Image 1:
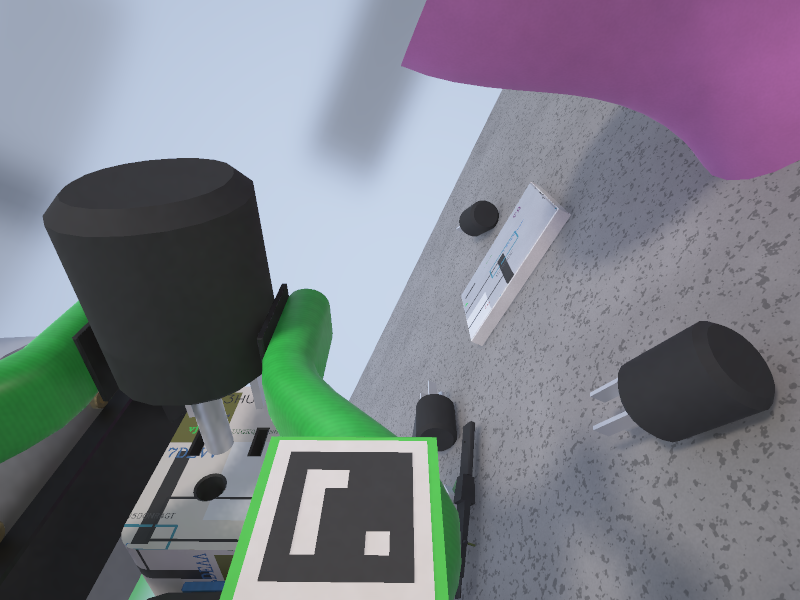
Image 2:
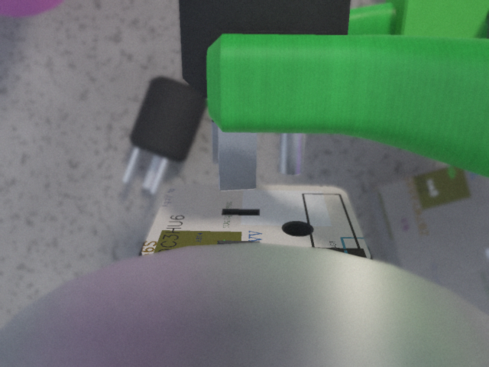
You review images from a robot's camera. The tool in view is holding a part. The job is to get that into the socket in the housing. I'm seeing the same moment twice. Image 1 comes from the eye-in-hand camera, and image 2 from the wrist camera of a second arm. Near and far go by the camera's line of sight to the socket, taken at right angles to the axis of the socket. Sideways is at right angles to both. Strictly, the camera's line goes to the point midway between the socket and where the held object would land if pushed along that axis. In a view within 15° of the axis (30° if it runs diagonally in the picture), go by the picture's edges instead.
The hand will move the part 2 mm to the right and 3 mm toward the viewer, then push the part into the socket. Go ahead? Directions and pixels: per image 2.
No. Twist the part 10.2 deg clockwise, as seen from its tail end. Then make that move, and slide it straight in.

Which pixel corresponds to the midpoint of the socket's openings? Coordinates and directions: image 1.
(220,461)

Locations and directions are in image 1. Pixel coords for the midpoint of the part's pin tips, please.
(225,421)

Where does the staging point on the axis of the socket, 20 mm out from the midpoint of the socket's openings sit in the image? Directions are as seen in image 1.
(196,388)

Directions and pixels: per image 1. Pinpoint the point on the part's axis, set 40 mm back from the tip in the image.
(168,231)

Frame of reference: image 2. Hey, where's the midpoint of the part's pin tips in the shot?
(260,174)

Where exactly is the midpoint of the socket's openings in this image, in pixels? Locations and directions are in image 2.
(266,228)

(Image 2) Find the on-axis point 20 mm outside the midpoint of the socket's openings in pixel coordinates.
(269,126)

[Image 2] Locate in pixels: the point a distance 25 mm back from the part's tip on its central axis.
(263,34)

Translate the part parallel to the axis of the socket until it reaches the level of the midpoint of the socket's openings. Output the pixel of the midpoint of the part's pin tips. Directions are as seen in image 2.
(258,221)

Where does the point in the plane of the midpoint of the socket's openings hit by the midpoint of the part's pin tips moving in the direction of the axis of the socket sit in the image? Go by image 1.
(236,455)
